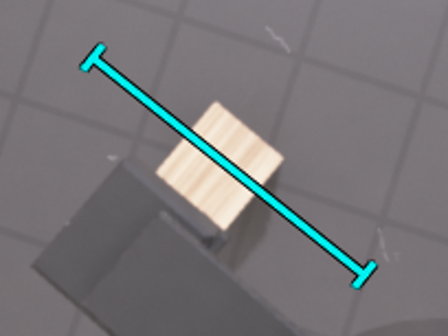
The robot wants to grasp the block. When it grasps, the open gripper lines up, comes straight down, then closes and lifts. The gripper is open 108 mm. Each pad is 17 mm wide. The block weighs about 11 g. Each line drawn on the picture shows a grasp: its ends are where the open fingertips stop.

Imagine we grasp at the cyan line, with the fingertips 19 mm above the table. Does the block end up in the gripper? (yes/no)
yes
